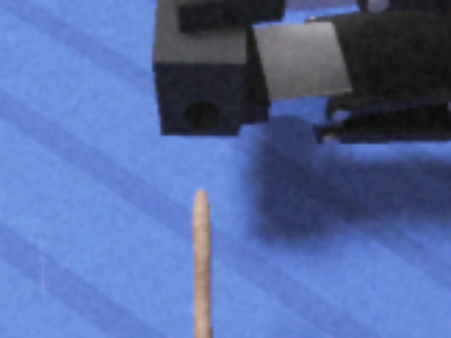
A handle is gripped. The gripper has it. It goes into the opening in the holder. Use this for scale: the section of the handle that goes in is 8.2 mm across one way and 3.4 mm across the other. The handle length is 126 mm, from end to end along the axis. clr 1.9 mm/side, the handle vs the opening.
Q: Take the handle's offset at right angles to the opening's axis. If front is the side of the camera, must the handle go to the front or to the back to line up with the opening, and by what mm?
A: To the back, 11.0 mm.

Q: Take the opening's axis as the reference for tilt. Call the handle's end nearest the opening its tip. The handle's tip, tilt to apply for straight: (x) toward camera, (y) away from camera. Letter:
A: y

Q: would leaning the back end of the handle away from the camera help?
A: no

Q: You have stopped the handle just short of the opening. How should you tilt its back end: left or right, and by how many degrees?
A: Left, 2.4°

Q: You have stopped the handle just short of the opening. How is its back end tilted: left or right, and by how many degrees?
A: Right, 2.4°

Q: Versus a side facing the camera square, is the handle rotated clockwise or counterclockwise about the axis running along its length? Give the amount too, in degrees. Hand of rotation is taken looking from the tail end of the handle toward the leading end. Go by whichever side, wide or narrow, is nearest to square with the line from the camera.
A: Unclear from this view: somewhere between 27.0° clockwise and 4.0° counterclockwise. A closer look or another angle would help.

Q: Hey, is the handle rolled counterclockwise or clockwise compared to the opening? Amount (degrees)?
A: Can't tell exactly from this view: probably between 4.0° clockwise and 26.0° counterclockwise. A closer look or another angle would help.

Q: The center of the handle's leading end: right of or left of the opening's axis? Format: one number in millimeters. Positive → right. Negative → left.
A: 0.3

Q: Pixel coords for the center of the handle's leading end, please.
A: [201, 193]

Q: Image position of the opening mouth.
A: [202, 115]

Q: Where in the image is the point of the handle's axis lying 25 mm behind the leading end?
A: [203, 325]

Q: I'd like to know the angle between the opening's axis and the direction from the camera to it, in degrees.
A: 59.8°

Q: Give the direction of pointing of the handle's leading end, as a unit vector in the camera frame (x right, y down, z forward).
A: [-0.01, -0.99, 0.16]

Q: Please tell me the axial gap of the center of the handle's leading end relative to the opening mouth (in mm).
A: 23.5 mm

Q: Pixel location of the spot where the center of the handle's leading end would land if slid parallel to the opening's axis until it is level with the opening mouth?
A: [204, 89]
